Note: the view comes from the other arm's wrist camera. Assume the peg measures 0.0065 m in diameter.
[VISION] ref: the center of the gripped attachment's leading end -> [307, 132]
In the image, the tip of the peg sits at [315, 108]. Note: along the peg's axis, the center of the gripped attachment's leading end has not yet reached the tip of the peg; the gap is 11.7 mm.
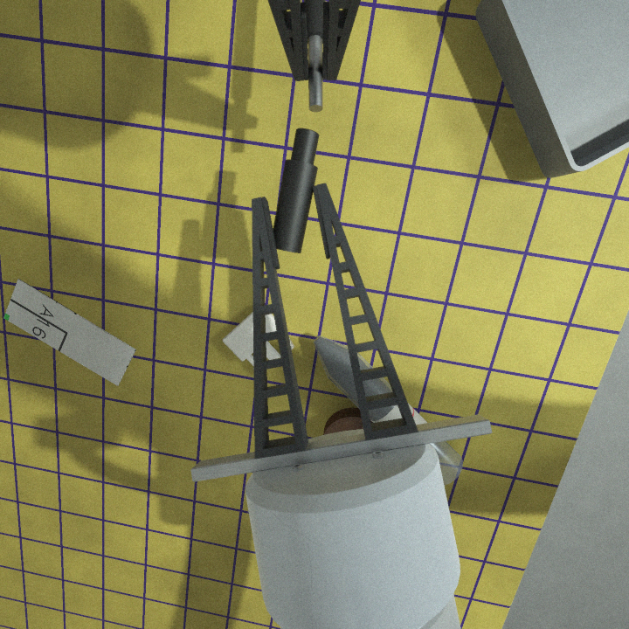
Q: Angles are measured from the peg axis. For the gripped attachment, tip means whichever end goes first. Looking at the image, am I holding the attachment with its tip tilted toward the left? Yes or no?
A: No
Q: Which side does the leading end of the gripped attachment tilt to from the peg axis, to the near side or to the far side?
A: near side
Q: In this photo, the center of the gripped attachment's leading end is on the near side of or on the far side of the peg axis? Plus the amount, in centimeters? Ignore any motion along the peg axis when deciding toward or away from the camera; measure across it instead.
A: 0.31 cm to the near side
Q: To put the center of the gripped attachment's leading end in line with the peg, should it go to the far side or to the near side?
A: far side
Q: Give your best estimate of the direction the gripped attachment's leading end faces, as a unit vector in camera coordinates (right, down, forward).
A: [0.21, -0.95, -0.23]
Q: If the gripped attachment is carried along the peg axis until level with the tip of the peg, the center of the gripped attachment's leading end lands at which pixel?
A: [307, 105]
